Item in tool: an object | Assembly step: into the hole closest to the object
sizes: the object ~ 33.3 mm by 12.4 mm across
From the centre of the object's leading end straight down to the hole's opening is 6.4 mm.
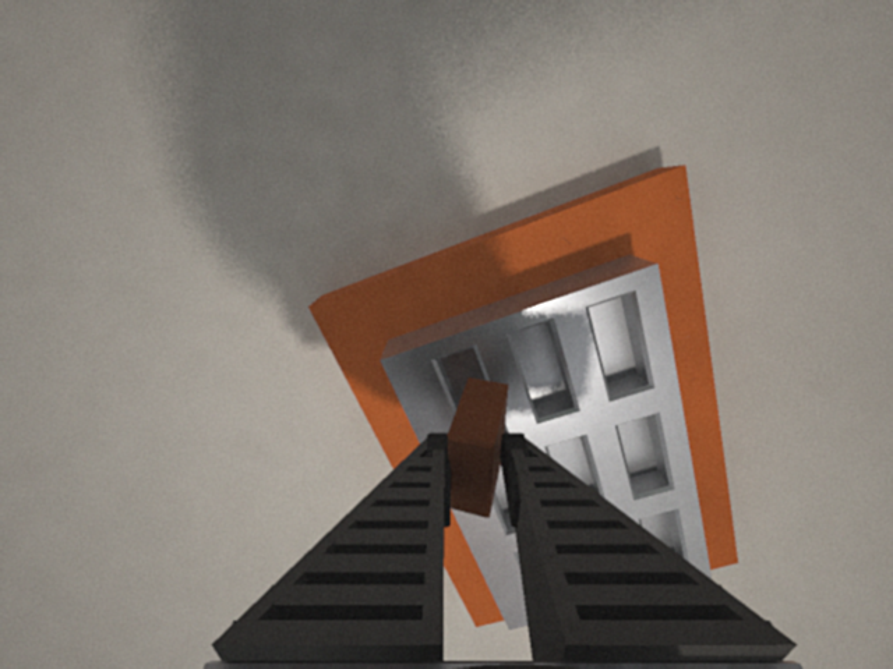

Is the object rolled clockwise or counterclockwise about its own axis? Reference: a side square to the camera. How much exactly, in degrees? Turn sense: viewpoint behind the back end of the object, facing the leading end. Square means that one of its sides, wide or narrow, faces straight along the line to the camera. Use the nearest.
9 deg counterclockwise
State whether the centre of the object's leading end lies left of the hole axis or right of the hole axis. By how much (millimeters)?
4.1 mm right
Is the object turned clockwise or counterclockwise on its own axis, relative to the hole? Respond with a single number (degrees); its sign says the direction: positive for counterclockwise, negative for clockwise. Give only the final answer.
-21
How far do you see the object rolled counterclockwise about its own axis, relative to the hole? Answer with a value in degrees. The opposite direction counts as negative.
-21
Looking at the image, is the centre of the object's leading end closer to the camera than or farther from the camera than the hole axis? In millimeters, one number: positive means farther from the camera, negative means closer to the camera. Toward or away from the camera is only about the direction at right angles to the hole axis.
4.4
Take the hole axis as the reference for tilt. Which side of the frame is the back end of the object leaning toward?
Left
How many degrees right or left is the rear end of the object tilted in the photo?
19° left.
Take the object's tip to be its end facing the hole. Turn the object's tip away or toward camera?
away
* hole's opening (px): (471, 397)
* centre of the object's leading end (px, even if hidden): (487, 417)
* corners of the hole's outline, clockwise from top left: (435, 361), (473, 348), (504, 431), (469, 442)
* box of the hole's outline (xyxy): [435, 348, 504, 442]
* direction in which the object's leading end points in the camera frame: [0.28, -0.54, 0.79]
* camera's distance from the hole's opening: 13.1 cm
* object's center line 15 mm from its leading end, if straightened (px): (492, 445)
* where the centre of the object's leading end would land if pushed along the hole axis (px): (485, 406)
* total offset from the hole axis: 6.0 mm
